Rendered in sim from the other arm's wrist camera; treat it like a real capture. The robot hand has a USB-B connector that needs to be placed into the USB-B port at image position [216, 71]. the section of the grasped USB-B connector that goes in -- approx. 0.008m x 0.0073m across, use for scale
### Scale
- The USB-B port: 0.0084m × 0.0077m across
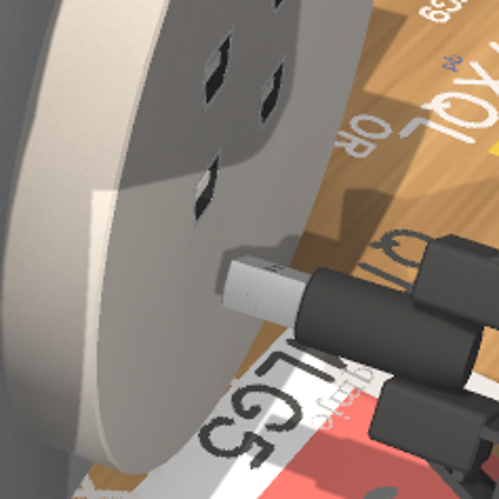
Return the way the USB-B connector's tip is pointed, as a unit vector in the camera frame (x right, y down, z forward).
[-0.87, -0.29, 0.39]
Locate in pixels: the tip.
(232, 280)
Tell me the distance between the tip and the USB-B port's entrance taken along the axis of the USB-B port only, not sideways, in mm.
5 mm
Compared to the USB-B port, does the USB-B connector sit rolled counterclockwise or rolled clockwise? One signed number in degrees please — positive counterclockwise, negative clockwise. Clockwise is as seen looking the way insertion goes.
-32
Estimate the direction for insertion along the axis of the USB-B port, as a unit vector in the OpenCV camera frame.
[-0.88, -0.30, 0.36]
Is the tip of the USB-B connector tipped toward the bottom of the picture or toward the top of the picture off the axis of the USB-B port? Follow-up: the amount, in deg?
0 degrees
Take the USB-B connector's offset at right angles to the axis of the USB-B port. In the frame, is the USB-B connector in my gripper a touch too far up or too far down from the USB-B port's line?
down
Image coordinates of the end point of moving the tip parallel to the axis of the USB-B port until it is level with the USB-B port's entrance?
(202, 270)
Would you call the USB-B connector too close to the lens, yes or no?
No
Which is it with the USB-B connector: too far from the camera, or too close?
Too far from the camera, 26 mm.
